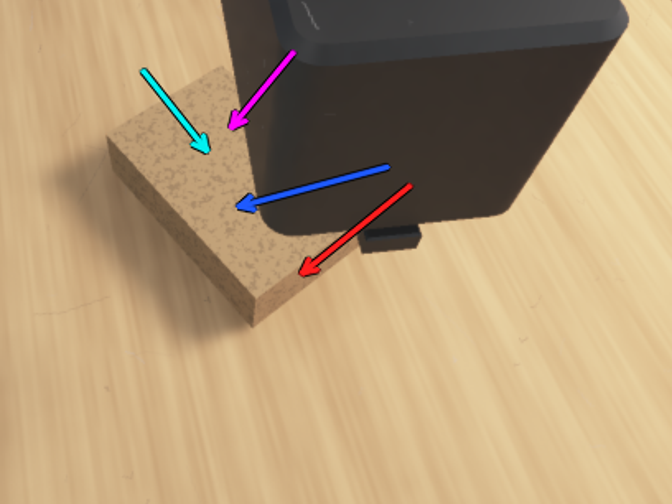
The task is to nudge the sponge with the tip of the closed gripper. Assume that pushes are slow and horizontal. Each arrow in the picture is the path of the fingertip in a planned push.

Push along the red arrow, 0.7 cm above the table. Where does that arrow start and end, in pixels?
From (409, 186) to (302, 272)

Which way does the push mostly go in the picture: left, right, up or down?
left

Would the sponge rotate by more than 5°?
Yes
